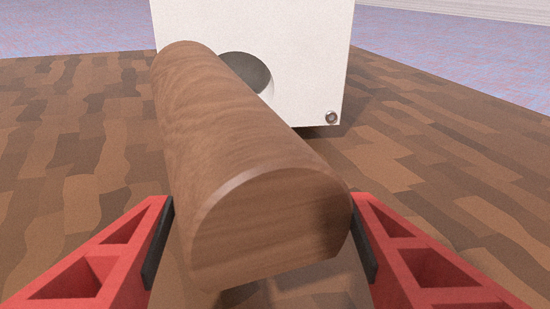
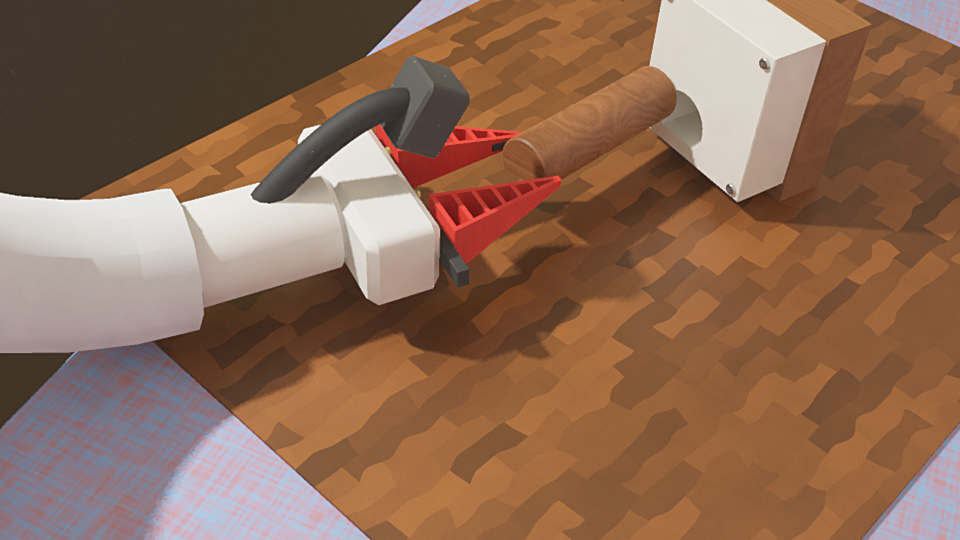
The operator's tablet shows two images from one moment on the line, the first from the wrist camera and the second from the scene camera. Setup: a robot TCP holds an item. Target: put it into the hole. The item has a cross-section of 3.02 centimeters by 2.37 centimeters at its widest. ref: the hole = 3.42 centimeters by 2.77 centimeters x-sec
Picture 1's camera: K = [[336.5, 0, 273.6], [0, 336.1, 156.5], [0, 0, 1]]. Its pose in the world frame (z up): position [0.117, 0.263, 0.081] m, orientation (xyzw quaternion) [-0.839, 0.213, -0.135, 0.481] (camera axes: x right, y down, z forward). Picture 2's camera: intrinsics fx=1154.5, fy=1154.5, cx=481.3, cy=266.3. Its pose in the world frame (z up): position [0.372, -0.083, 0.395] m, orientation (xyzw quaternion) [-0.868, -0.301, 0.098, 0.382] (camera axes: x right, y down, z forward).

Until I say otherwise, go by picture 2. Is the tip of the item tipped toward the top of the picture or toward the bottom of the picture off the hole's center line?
Up
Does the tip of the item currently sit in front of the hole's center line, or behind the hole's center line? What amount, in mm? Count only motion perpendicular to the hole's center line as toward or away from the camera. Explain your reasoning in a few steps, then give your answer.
Picture 2: tip at [655, 91], hole at [680, 120]
Picture 1: tip at [188, 77], hole at [236, 90]
Let g be the gap along the axis, d the offset away from picture 2's camera, and s the offset downward in picture 2
s ≈ -19.3 mm
In picture 2 it looks 7.6 mm out along the axis: 0.8 g + 0.6 d + 0.01 s = 7.6
In picture 1 it looks -18.7 mm across the axis (right is positive): -0.81 d + 0.59 s = -18.7
Solving: g = 3.0 mm, d = 9.0 mm
Answer: Behind, 9.0 mm
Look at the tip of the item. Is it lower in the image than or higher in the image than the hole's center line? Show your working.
Tip at [655, 91], hole at [680, 120]
Gap along the axis ≈ 3.0 mm
Pushed straight in, it lands at [659, 90]
Its miss has a component of 35.9 px toward the top of the picture
Scale that way ≈ 1.86 px/mm
Offset = 35.9 / 1.86 = 19.3 mm
Answer: Higher
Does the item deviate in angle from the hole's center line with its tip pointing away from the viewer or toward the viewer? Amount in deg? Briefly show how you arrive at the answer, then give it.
If it were straight, the item would be seen about 54° from end-on
It's seen about 45° from end-on
Its tail end leans 54 - 45 = 9° toward the viewer, so its tip points away from the viewer
Answer: Away, 9 degrees
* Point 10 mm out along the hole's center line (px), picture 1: [237, 98]
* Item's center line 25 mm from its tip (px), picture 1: [198, 96]
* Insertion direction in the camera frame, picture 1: [-0.16, -0.50, 0.85]
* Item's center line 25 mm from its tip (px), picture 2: [625, 108]
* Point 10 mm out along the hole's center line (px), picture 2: [666, 126]
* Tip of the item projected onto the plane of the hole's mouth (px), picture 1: [188, 75]
